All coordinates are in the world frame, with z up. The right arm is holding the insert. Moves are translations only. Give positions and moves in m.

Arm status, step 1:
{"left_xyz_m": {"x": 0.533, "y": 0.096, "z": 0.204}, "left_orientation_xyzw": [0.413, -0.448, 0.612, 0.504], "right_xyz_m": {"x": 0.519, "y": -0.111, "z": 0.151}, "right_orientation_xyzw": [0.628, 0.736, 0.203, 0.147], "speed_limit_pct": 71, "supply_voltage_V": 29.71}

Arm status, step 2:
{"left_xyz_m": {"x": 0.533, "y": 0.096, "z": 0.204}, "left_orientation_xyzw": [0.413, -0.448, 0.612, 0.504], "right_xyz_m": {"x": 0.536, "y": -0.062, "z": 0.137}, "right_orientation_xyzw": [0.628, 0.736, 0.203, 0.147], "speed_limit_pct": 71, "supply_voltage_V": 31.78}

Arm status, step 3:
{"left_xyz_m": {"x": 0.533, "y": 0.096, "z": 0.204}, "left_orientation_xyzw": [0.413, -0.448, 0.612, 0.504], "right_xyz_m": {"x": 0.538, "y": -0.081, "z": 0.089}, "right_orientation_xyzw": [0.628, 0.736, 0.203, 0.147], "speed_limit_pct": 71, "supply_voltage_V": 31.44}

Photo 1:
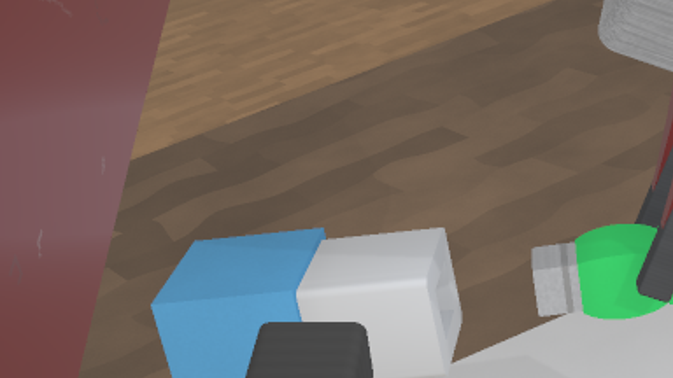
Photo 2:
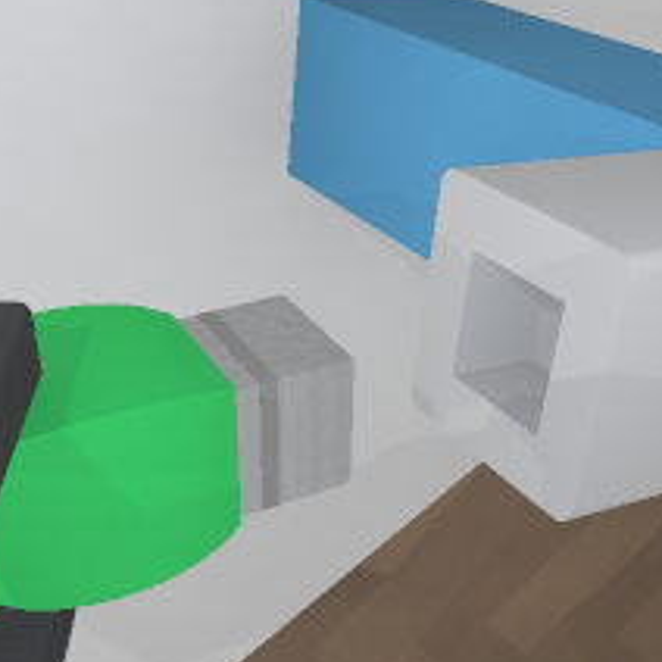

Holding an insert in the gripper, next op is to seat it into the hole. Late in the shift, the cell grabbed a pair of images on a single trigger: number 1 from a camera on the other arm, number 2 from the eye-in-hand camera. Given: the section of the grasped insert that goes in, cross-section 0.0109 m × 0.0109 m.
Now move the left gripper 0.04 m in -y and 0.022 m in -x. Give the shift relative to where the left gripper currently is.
{"x": -0.022, "y": -0.040, "z": 0.000}
